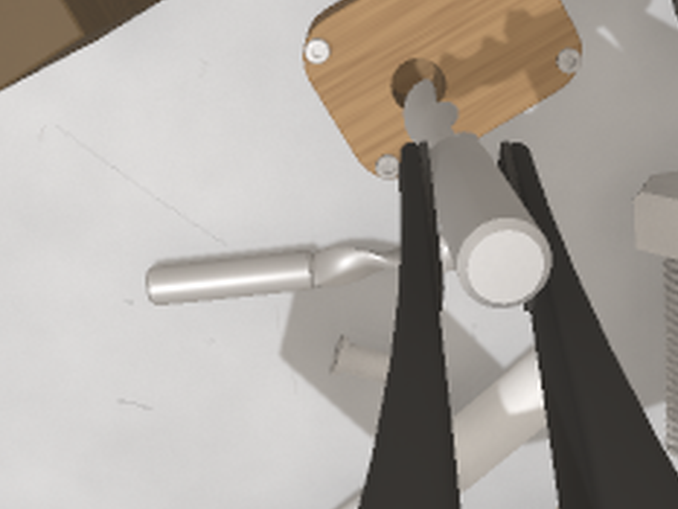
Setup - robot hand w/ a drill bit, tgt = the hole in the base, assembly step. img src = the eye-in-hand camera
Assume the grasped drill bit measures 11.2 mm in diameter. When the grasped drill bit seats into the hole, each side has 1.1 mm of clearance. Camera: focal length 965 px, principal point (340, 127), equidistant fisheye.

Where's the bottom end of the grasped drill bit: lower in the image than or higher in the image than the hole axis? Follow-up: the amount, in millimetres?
0 mm
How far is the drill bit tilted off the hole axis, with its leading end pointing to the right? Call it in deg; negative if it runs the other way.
0
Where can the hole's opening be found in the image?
(418, 85)
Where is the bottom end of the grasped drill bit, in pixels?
(424, 104)
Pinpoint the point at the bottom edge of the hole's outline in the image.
(418, 113)
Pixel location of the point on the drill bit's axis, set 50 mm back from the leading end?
(451, 158)
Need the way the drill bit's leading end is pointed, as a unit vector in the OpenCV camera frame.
[-0.01, -0.20, 0.98]
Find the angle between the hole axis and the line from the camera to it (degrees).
11°
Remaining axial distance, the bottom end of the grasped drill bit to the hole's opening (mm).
Hard to tell from nearly end-on: about 4 to 28 mm. A look from the side would help.
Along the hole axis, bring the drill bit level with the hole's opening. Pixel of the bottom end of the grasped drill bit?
(415, 87)
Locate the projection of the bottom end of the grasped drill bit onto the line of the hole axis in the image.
(427, 102)
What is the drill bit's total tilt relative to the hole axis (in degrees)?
0°
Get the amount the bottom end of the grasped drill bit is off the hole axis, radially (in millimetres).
1 mm
